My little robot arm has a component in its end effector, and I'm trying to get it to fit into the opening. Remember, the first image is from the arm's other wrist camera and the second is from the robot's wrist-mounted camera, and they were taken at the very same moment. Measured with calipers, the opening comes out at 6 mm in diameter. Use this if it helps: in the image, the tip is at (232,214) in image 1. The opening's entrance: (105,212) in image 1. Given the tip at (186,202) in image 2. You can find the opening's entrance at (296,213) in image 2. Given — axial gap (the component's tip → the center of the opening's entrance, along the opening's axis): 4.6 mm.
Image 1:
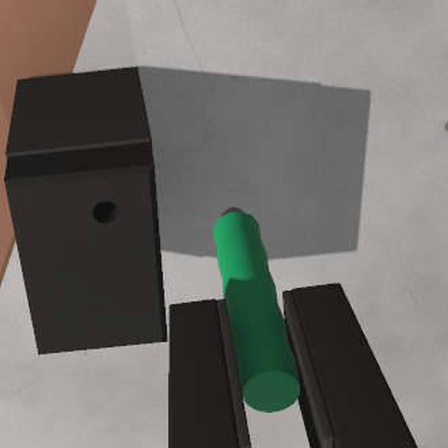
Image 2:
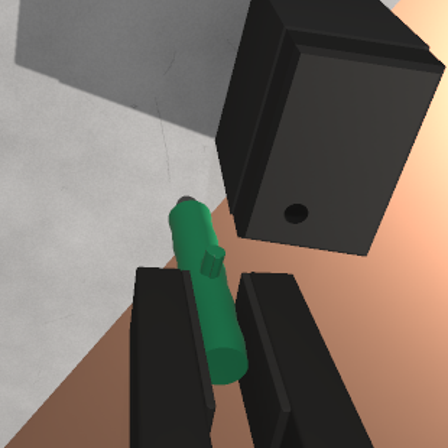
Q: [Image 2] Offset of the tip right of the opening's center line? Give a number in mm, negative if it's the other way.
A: -25.3
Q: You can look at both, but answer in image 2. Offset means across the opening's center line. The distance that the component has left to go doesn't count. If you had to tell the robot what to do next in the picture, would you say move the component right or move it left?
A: I'd say move it right.
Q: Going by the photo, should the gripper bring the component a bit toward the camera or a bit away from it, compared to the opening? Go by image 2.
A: A bit away from the camera, 13.1 mm.
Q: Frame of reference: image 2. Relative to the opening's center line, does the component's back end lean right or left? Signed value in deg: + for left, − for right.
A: -3
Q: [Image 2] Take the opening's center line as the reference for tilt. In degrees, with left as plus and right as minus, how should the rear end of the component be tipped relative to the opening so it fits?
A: +3°
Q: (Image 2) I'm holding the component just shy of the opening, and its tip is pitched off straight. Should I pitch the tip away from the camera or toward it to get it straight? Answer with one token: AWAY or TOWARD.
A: AWAY
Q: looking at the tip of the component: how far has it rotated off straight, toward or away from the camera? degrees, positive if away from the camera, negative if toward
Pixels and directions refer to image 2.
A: -2°
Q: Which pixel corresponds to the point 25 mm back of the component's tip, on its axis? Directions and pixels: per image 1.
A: (247,281)
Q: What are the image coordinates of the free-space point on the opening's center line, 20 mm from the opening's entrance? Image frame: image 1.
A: (109,263)
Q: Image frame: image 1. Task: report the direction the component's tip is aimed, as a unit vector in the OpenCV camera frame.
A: [0.02, -0.52, 0.85]
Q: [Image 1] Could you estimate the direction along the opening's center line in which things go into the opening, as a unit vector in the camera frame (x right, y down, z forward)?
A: [-0.04, -0.52, 0.85]
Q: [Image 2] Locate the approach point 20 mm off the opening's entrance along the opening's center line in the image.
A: (312,260)
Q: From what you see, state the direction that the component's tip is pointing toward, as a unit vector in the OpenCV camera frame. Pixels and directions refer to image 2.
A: [0.02, -0.52, 0.85]
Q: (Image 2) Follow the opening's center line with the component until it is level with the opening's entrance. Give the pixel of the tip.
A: (185,193)
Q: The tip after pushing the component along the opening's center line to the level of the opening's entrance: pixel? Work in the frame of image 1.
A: (229,203)
